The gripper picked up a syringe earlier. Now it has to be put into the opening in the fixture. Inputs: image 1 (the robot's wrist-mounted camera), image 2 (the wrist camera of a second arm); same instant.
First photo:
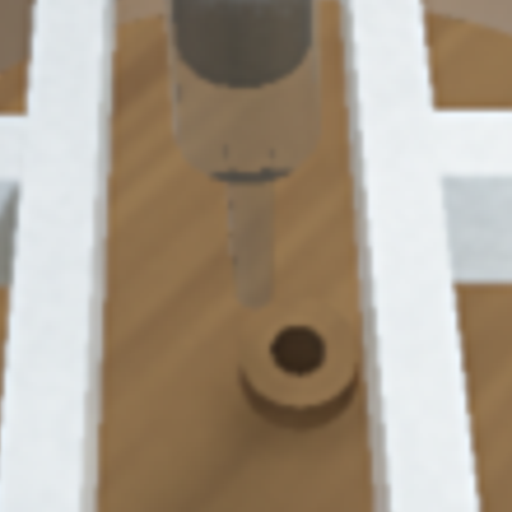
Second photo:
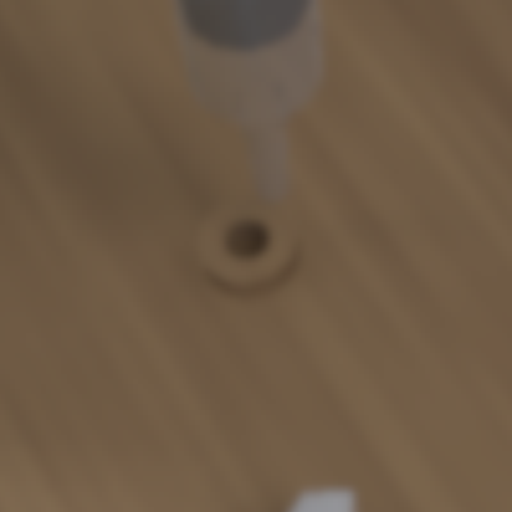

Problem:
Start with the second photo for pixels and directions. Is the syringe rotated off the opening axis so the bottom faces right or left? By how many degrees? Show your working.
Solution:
Bottom at (272, 188)
20 mm back along its center line: (254, 62)
If it were straight, that would be at (243, 63)
The difference has a component of 10.6 px right
At about 12.32 px/mm, that's 10.6 / 12.32 = 0.9 mm
Its top leans asin(0.9 / 20) = 3° that way, so its bottom points left
Answer: left, 3 deg

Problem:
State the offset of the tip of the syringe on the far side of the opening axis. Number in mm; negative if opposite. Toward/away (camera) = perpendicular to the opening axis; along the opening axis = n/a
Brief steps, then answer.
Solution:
The second photo: bottom at (272, 188), opening at (247, 239)
The first photo: bottom at (254, 291), opening at (298, 350)
Let g be the gap along the axis, d the offset away from the second photo's camera, and s the offset to the right in the second photo
s ≈ 3.5 mm
In the second photo it looks 3.9 mm out along the axis: 0.5 g + 0.86 d - 0.02 s = 3.9
In the first photo it looks 4.2 mm out along the axis: 0.54 g - 0.44 d + 0.71 s = 4.2
Solving: g = 4.7 mm, d = 1.9 mm
Answer: 1.9
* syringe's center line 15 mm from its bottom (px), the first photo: (248, 161)
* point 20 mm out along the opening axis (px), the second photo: (214, 123)
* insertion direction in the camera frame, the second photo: [-0.02, 0.34, 0.94]
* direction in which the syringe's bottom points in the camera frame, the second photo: [-0.07, 0.35, 0.94]
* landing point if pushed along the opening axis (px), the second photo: (278, 213)
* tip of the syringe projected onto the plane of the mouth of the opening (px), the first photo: (255, 326)
